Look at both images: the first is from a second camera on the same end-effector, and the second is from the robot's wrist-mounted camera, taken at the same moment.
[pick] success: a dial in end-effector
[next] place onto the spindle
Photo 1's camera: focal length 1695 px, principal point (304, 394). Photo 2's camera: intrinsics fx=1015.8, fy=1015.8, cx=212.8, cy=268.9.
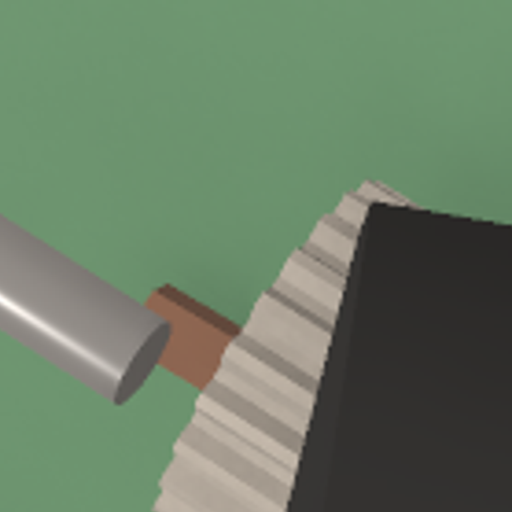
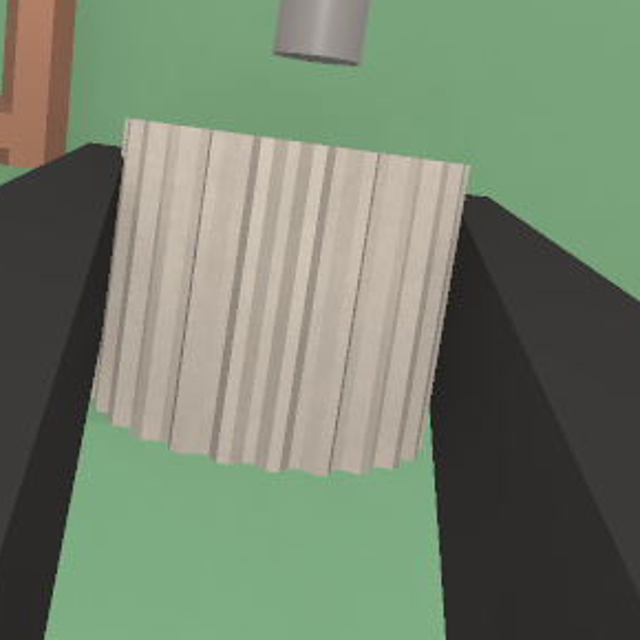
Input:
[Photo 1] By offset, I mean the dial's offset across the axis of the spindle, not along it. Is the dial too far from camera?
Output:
Yes
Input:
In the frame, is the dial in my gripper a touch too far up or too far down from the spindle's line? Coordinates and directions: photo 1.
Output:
up
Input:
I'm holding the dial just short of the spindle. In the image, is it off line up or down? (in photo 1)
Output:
up
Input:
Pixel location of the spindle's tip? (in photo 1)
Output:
(143, 363)
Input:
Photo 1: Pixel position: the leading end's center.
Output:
(270, 354)
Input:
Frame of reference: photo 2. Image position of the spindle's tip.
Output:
(316, 59)
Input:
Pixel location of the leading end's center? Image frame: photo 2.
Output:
(296, 141)
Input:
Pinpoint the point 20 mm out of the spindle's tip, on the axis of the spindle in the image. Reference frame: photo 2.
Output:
(275, 333)
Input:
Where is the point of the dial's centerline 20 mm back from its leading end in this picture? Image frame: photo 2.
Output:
(259, 389)
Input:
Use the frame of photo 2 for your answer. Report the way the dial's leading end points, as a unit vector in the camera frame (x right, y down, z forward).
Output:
[0.14, -0.98, -0.14]
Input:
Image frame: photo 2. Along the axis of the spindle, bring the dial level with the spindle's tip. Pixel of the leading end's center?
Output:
(307, 64)
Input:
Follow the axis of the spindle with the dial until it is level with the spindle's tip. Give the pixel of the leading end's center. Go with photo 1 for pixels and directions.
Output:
(195, 306)
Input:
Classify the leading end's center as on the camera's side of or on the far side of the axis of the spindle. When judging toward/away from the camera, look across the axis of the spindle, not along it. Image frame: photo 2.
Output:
far side
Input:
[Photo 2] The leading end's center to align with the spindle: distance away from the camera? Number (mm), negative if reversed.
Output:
-6.2
